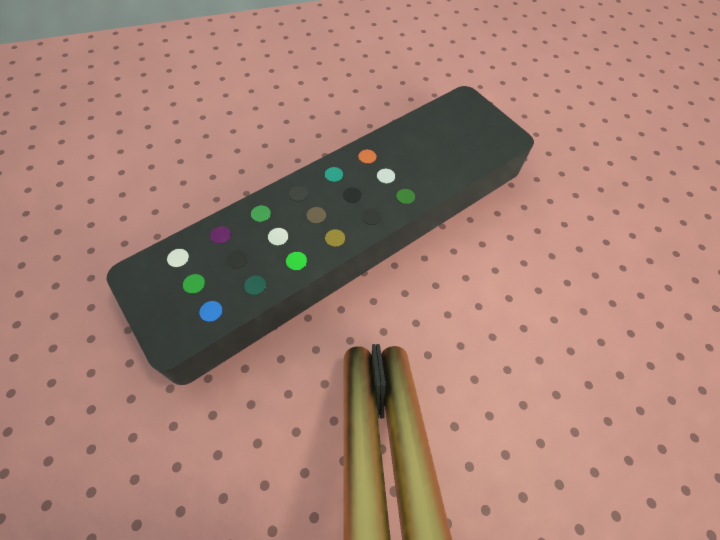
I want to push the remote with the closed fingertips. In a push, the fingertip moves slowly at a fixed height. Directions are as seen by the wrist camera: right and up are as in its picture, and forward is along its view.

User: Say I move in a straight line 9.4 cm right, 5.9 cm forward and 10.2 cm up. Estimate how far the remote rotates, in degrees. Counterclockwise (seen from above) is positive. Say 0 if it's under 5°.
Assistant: 0
